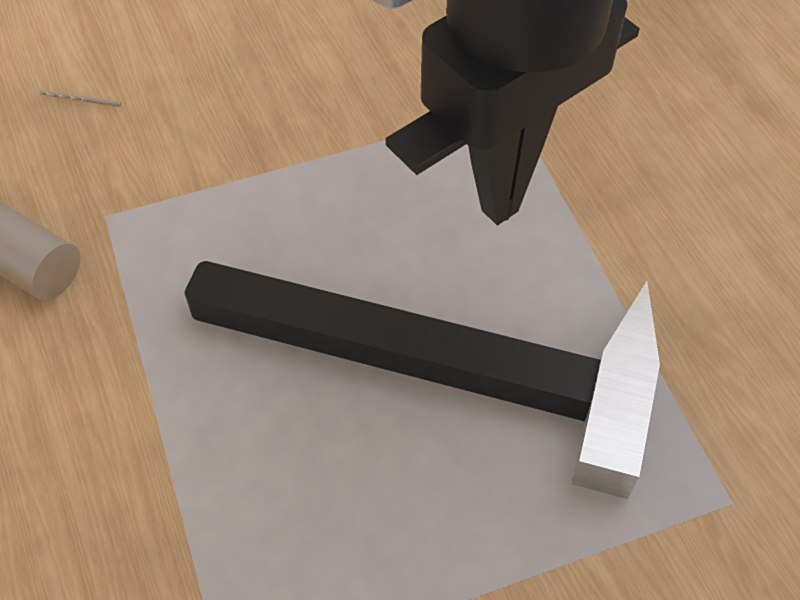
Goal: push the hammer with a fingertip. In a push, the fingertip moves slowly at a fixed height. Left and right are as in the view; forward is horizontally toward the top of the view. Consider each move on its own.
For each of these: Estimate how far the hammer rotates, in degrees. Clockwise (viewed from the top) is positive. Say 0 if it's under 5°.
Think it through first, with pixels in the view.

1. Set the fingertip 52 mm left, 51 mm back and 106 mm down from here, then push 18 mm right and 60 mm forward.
Center of mass: (592, 393)
Path: (398, 395) to (427, 306)
Looking along the push, its line passes 106 mm left of the center of mass.
Pushing on the left turns it clockwise.
Answer: 26

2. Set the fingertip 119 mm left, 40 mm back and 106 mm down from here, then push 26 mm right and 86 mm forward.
Center of mass: (592, 393)
Path: (284, 377) to (333, 255)
Looking along the push, its line passes 173 mm left of the center of mass.
Pushing on the left turns it clockwise.
Answer: 23

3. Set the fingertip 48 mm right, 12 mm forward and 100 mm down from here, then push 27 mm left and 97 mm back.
Center of mass: (592, 393)
Path: (564, 297) to (531, 444)
Looking along the push, its line passes 27 mm right of the center of mass.
Pushing on the right turns it counterclockwise.
Answer: -55

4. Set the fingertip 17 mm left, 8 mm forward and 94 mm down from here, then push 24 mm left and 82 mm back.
Center of mass: (592, 393)
Path: (456, 297) to (417, 423)
Looking along the push, its line passes 89 mm right of the center of mass.
Pushing on the right turns it counterclockwise.
Answer: -37

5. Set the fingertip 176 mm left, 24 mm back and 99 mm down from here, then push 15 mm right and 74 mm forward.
Center of mass: (592, 393)
Path: (185, 348) to (223, 244)
Looking along the push, its line passes 235 mm left of the center of mass.
Pushing on the left turns it clockwise.
Answer: 13

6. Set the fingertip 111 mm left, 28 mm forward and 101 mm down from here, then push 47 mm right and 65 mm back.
Center of mass: (592, 393)
Path: (302, 276) to (378, 369)
Looking along the push, its line passes 88 mm right of the center of mass.
Pushing on the right turns it counterclockwise.
Answer: -19

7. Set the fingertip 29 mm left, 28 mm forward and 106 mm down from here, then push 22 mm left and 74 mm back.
Center of mass: (592, 393)
Path: (435, 281) to (400, 388)
Looking along the push, its line passes 106 mm right of the center of mass.
Pushing on the right turns it counterclockwise.
Answer: -24

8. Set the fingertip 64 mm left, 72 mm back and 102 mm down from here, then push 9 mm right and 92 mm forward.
Center of mass: (592, 393)
Path: (377, 426) to (394, 287)
Looking along the push, its line passes 119 mm left of the center of mass.
Pushing on the left turns it clockwise.
Answer: 24
